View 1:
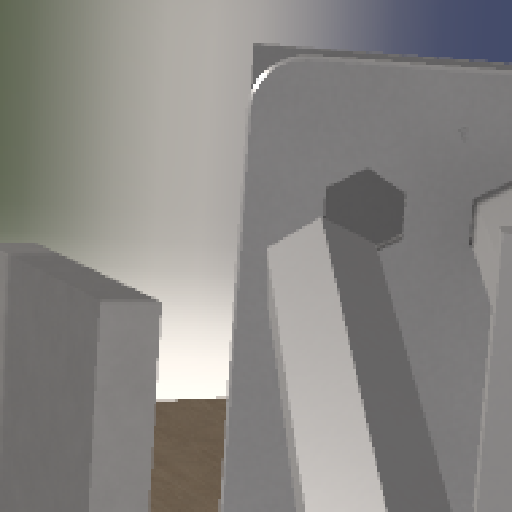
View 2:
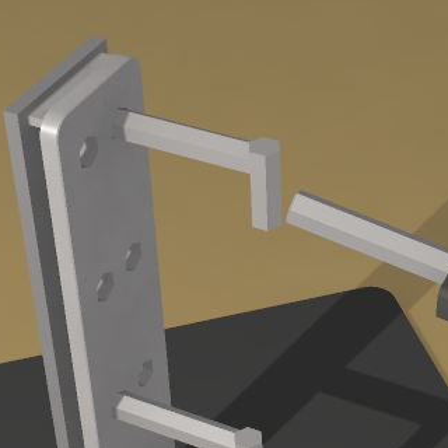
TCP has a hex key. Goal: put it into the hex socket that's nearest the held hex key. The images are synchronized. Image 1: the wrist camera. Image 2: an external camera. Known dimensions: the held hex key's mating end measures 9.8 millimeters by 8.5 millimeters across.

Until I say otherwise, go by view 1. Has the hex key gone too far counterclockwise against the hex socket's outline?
Yes
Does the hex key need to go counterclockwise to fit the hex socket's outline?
No
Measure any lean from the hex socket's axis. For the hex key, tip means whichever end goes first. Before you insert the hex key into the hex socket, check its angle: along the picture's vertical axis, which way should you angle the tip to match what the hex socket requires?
Down
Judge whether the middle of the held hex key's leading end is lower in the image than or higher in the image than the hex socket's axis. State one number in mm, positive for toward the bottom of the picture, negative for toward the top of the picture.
-2.7
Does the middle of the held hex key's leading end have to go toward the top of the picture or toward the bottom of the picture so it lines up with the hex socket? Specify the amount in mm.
2.7 mm down
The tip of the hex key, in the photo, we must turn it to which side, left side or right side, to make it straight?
right
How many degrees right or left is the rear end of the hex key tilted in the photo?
7° right.
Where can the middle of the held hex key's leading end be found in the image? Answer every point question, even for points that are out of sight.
[321, 271]
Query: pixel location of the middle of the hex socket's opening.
[364, 213]
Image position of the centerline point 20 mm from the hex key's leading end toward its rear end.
[345, 388]
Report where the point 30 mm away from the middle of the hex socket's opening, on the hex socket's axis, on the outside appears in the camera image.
[358, 247]
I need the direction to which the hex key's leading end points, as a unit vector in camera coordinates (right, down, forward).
[-0.08, -0.43, 0.90]
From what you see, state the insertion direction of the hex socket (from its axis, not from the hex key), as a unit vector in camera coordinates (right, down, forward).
[0.04, -0.17, 0.98]
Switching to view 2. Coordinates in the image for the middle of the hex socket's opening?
[89, 152]
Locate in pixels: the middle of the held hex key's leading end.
[291, 205]
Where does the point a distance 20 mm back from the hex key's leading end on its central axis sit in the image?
[361, 233]
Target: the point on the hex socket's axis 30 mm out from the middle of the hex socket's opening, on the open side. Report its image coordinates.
[180, 176]
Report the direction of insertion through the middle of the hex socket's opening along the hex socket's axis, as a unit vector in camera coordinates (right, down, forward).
[-0.89, -0.27, 0.38]
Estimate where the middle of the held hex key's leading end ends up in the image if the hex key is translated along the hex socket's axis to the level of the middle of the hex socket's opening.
[83, 148]
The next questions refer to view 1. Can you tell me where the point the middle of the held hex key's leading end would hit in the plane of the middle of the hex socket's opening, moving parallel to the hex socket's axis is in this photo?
[344, 190]
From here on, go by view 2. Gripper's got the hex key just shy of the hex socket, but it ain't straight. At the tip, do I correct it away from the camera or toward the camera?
Away
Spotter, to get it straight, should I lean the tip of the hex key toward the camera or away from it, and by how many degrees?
Away from the camera, 16°
